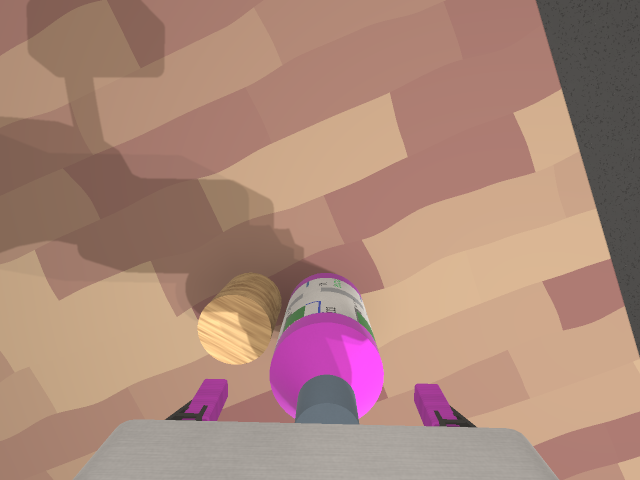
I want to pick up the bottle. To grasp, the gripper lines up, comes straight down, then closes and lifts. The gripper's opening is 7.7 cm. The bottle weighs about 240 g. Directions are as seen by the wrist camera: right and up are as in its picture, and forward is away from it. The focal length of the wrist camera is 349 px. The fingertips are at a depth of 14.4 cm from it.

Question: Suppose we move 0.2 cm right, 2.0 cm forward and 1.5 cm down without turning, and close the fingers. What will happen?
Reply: It's held firmly, and lifts cleanly.
